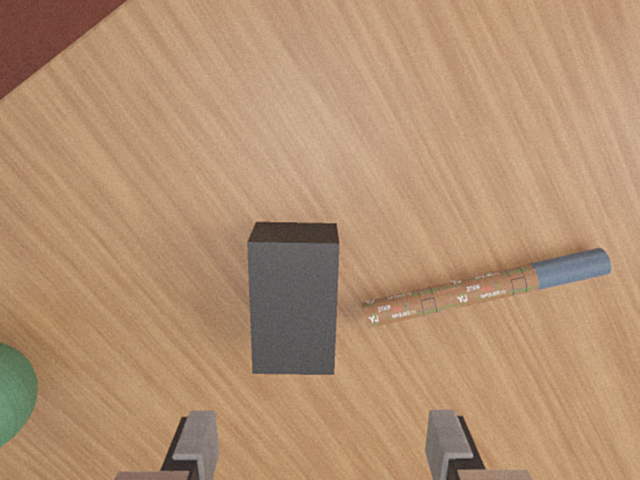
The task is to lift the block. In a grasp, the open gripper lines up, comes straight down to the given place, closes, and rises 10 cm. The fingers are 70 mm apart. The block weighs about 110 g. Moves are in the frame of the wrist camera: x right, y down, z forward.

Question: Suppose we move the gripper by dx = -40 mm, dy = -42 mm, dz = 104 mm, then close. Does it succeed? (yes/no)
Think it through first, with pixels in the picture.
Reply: Open fingertips: (191, 279) and (313, 279)
Their height above the table: 11 mm
Way in: a finger hits the block at (328, 283).
Answer: no

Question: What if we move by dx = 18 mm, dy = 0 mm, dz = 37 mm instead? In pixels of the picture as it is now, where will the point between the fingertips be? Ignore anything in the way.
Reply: (365, 393)

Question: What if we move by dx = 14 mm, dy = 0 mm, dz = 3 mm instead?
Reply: (362, 427)
